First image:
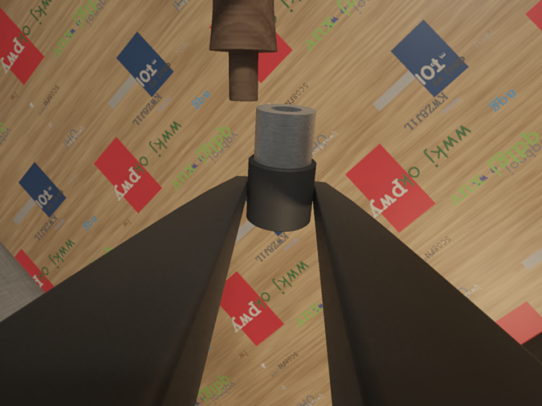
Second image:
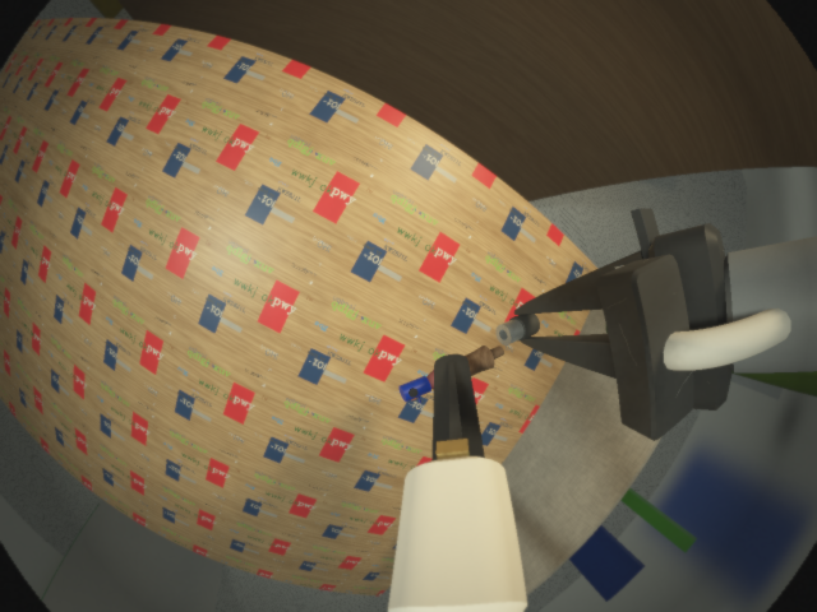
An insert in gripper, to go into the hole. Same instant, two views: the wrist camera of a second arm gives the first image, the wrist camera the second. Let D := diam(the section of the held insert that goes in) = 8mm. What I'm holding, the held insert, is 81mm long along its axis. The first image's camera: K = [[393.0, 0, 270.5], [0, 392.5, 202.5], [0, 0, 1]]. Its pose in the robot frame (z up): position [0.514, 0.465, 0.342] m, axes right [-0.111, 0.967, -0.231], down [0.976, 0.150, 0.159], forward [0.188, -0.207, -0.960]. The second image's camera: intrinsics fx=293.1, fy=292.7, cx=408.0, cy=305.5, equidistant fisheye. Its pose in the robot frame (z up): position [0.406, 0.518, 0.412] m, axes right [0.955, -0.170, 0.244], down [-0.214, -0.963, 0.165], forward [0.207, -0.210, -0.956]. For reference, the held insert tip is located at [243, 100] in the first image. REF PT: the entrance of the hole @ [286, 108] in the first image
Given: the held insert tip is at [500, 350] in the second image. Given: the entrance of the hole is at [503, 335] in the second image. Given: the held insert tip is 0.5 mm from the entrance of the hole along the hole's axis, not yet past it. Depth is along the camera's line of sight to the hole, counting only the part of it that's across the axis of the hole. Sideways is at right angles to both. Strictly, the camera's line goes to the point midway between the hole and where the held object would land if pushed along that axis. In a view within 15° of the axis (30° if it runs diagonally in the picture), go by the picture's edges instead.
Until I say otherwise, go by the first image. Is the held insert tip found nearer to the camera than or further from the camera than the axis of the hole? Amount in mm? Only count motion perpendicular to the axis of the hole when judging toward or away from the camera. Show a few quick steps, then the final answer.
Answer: The first image: tip at [243, 100], hole at [286, 108]
The second image: tip at [500, 350], hole at [503, 335]
Let g be the gap along the axis, d the offset away from the first image's camera, and s the offset to the right in the first image
s ≈ -11.7 mm
In the first image it looks 1.5 mm out along the axis: 0.99 g + 0.16 d + 0.01 s = 1.5
In the second image it looks 6.0 mm out along the axis: 0.77 g + 0.62 d - 0.13 s = 6.0
Solving: g = 0.6 mm, d = 6.5 mm
Answer: 6.5 mm further
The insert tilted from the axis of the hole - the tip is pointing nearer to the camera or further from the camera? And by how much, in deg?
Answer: 5° nearer
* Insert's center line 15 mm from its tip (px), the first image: [243, 42]
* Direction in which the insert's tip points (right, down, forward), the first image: [-0.02, 0.95, 0.31]
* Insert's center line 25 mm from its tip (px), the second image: [473, 363]
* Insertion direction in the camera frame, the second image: [0.88, -0.24, 0.40]
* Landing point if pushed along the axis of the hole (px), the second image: [501, 350]
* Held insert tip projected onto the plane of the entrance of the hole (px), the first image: [243, 102]
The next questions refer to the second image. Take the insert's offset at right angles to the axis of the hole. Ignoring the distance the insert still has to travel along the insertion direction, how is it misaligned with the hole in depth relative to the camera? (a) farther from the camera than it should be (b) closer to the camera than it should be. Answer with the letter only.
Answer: a
